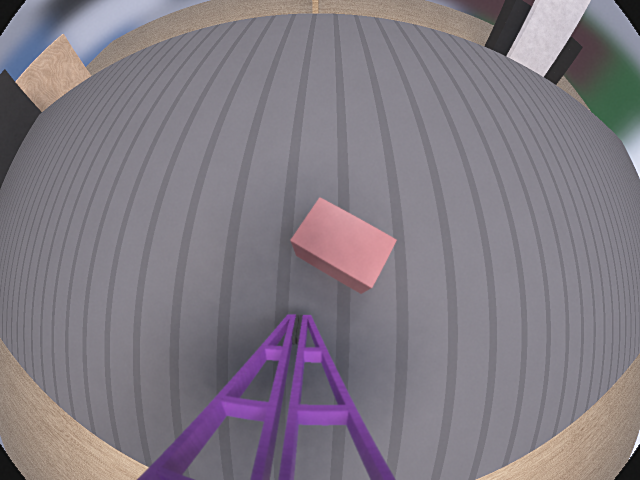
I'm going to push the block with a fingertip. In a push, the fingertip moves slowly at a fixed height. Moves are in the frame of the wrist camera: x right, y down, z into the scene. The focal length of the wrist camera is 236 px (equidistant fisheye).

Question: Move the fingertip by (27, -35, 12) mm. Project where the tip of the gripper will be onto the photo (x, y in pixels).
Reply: (351, 248)

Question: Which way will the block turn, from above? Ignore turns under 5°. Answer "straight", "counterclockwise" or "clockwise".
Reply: counterclockwise

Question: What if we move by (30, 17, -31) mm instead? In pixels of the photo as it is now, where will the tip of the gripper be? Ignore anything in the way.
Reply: (369, 379)
